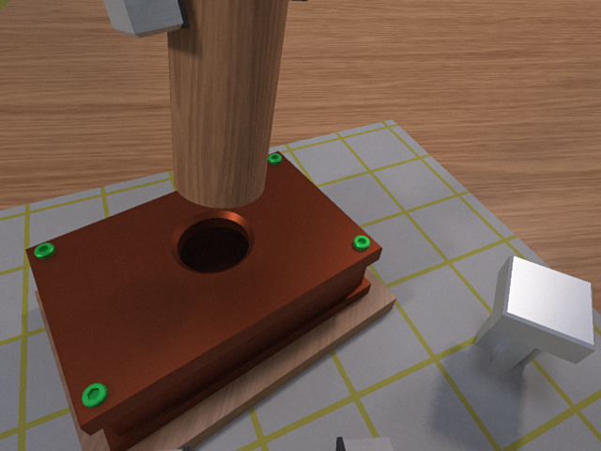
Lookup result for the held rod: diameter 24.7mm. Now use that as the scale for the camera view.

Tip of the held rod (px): (220, 181)
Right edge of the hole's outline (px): (248, 233)
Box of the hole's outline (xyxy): [176, 214, 248, 269]
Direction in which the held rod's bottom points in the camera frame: [-0.17, 0.77, 0.62]
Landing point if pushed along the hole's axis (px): (231, 256)
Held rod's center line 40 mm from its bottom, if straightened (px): (197, 31)

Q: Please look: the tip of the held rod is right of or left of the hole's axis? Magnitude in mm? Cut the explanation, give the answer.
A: Right, 5.2 mm

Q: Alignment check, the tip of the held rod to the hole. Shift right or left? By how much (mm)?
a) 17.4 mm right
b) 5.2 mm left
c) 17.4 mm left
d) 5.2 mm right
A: b

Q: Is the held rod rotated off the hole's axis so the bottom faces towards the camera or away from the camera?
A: Towards

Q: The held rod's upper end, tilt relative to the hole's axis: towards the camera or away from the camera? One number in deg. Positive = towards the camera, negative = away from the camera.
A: -7

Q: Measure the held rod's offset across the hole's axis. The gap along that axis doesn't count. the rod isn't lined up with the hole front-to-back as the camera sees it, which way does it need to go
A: back, away from the camera

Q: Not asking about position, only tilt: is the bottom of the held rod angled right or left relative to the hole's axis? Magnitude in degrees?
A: Left, 9 degrees

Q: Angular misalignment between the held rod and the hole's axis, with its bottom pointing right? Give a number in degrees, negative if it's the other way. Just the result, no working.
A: -9
